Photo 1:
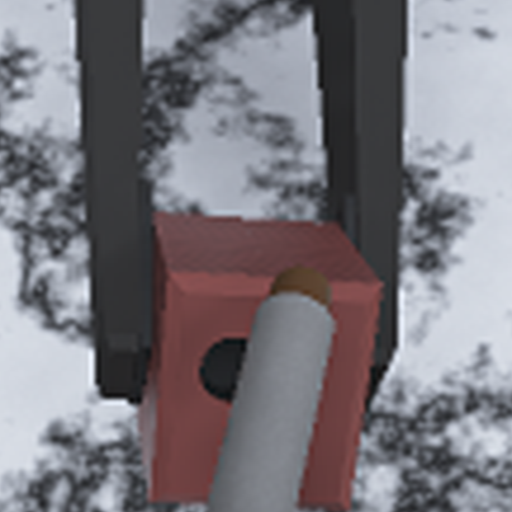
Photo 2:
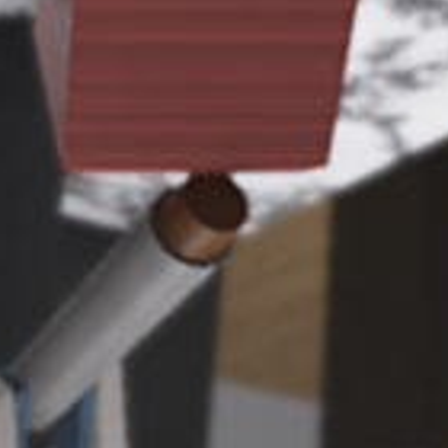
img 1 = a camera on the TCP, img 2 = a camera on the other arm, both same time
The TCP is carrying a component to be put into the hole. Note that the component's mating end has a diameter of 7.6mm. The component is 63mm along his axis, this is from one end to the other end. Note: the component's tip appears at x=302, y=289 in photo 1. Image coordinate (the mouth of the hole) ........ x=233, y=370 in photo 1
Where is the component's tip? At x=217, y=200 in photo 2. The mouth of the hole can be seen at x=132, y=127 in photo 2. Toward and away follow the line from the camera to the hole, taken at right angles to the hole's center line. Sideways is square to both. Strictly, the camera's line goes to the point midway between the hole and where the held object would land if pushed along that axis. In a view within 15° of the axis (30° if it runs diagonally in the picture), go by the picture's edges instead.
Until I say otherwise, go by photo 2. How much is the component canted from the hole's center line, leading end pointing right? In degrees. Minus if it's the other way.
+20
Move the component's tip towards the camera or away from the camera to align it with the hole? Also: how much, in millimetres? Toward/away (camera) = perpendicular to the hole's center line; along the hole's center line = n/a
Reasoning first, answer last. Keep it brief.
Photo 2: leading end at x=217, y=200, hole at x=132, y=127
Photo 1: leading end at x=302, y=289, hole at x=233, y=370
Let g be the gap along the axis, d the offset away from photo 2's camera, and s the offset to the right in photo 2
s ≈ 9.6 mm
In photo 2 it looks 6.6 mm out along the axis: 0.87 g - 0.49 d + 0.02 s = 6.6
In photo 1 it looks -6.4 mm out along the axis: 0.32 g + 0.93 d + 0.17 s = -6.4
Solving: g = 2.1 mm, d = -9.4 mm
Final answer: away, 9.4 mm
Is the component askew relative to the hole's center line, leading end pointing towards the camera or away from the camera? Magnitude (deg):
towards, 26°
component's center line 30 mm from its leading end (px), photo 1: x=259, y=470
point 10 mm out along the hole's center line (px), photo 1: x=242, y=395
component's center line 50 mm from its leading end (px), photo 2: x=58, y=366
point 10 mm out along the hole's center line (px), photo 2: x=124, y=203
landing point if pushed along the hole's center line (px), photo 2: x=219, y=183
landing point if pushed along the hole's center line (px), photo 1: x=299, y=285
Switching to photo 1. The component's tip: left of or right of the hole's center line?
right
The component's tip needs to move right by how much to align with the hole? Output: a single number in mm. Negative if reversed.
-11.8
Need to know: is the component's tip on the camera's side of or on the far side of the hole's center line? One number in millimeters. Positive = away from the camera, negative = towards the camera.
-6.4
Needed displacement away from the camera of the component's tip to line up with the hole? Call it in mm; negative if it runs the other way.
+6.4
